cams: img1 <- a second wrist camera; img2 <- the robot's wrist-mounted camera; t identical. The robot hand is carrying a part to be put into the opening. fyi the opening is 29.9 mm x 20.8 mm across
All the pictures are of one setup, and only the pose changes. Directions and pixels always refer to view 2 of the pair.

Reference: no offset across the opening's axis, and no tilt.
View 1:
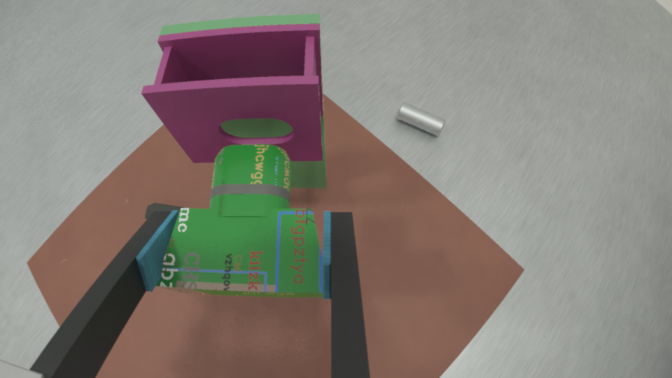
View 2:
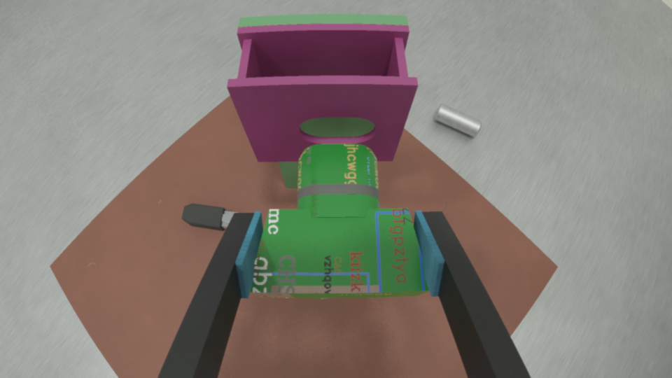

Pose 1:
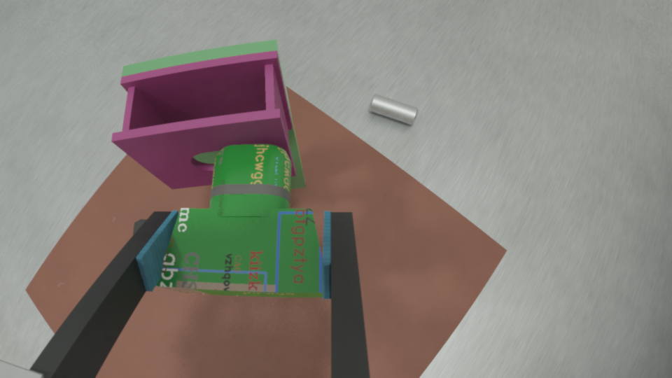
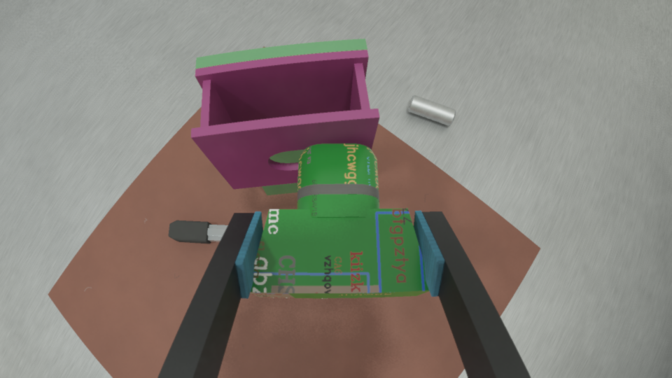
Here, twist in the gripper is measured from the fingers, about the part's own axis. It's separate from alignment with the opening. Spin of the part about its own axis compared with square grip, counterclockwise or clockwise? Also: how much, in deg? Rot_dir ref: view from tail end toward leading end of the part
0 degrees
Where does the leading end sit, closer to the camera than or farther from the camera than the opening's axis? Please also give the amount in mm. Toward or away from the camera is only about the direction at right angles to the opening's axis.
6.2 mm closer
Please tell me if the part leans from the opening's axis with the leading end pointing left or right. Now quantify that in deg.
6 degrees right
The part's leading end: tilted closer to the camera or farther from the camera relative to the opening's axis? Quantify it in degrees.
4 degrees farther
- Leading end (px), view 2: (337, 154)

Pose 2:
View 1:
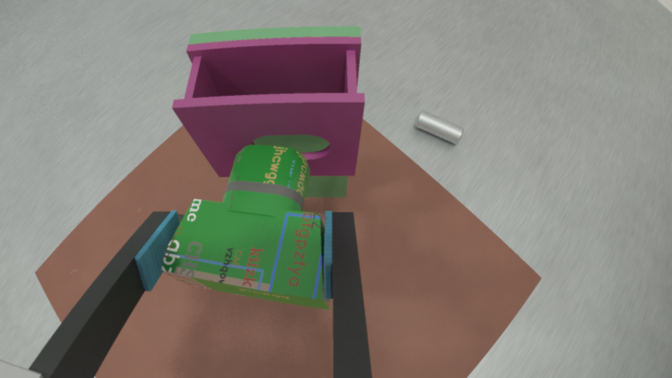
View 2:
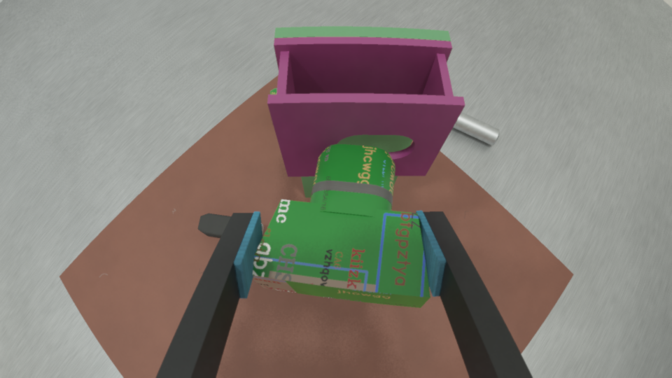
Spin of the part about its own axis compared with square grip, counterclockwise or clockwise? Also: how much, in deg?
5 degrees counterclockwise
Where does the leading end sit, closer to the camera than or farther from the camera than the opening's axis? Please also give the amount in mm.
2.8 mm farther
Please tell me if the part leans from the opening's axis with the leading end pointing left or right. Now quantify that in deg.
8 degrees right
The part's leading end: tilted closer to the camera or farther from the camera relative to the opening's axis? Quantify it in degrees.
6 degrees farther
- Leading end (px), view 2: (357, 157)
